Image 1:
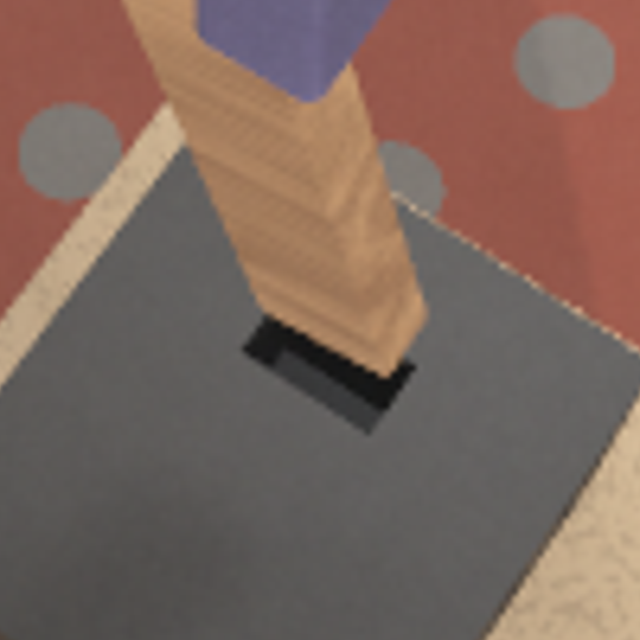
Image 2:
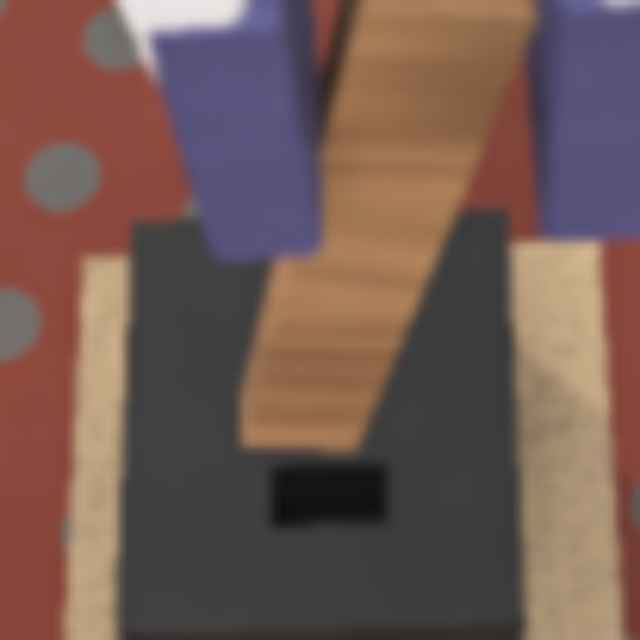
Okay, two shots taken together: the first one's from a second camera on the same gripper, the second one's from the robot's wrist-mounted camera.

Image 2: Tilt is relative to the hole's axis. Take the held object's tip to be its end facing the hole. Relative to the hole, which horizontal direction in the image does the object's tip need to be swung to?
Right
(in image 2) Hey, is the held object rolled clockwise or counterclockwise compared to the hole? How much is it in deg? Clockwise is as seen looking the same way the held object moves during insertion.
counterclockwise, 1°
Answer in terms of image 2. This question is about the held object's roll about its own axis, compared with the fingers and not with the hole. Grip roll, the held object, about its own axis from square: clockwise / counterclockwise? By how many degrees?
0°
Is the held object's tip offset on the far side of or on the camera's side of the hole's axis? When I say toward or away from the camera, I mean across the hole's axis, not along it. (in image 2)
far side
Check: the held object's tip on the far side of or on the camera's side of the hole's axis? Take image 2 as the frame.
far side
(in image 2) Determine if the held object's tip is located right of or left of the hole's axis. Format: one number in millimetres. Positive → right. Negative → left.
-1.2
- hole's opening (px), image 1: (328, 359)
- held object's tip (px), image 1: (344, 315)
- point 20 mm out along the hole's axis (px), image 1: (339, 273)
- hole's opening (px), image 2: (328, 494)
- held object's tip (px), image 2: (298, 423)
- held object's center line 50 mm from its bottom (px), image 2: (388, 150)
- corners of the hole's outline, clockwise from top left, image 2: (270, 465), (387, 461), (388, 524), (269, 527)
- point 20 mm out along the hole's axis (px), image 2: (312, 425)
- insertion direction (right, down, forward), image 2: [0.03, 0.37, 0.93]
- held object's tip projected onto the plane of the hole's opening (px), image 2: (313, 481)
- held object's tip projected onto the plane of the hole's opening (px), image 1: (335, 384)
